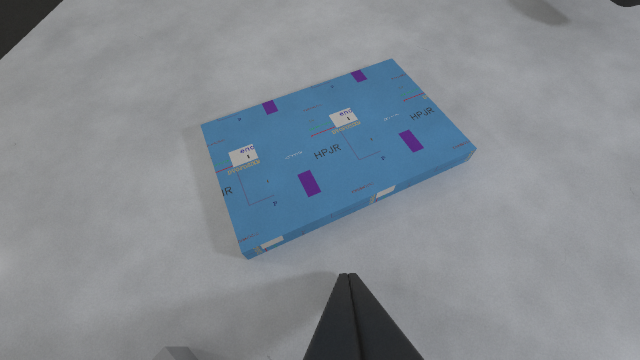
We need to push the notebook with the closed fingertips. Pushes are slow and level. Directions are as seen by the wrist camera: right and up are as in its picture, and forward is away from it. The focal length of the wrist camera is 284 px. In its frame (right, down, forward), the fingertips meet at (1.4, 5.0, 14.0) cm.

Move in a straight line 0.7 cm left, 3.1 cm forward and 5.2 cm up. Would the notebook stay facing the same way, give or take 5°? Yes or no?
Yes

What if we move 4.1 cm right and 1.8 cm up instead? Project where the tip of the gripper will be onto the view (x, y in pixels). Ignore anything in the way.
(430, 245)
